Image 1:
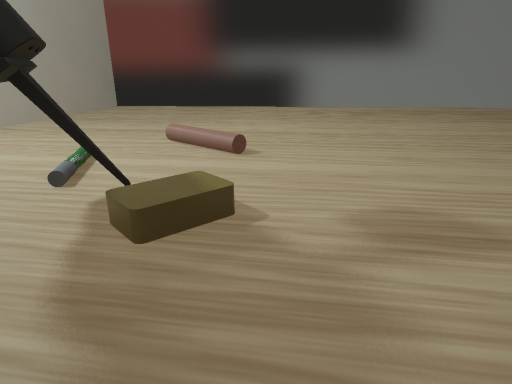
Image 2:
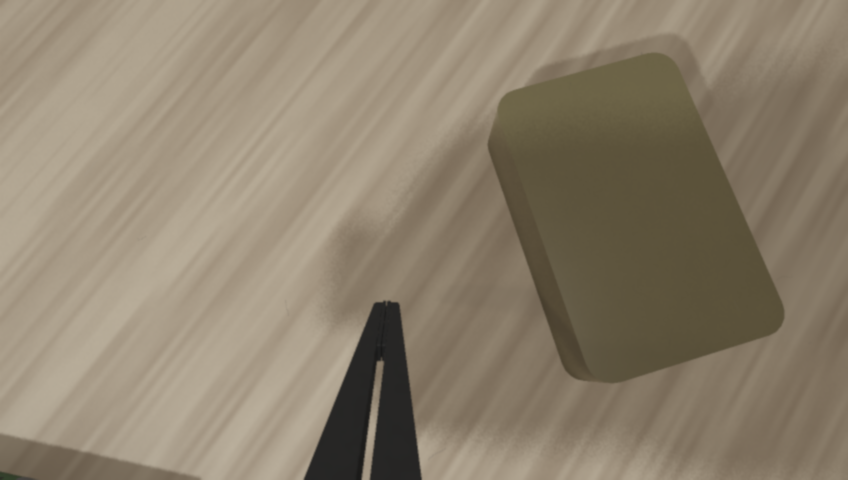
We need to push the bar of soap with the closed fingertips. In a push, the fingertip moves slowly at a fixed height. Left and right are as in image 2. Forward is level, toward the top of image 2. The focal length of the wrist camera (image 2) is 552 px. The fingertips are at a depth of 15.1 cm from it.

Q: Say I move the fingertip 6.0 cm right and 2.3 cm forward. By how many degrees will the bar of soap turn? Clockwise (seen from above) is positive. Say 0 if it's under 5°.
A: 0

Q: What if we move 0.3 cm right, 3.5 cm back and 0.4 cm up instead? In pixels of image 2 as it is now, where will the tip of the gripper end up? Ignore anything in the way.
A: (397, 443)
